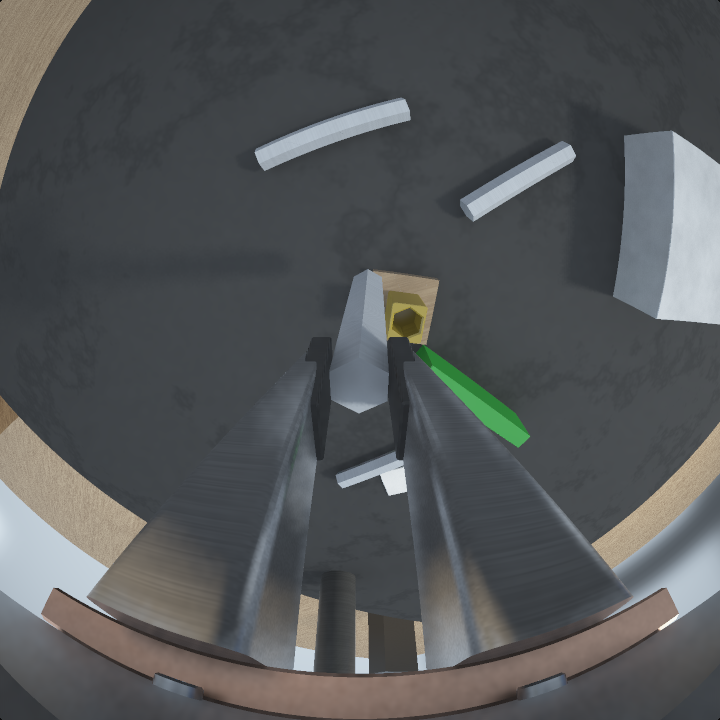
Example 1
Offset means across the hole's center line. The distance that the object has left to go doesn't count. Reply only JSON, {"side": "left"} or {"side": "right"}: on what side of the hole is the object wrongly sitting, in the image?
{"side": "left"}

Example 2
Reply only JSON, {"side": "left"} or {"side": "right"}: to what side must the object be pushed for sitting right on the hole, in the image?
{"side": "right"}

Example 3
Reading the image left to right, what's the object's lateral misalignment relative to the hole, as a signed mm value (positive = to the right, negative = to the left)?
-16.3 mm

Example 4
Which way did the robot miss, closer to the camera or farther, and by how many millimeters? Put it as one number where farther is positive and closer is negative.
-35.2 mm

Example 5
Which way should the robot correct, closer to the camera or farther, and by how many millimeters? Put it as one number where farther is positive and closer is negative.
+35.2 mm

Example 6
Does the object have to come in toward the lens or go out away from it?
out

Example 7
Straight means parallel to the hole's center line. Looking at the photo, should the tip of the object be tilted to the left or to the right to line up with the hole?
To the left.

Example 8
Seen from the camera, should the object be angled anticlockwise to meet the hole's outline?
No

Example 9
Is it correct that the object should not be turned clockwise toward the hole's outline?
No

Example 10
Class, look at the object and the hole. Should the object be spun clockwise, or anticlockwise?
clockwise
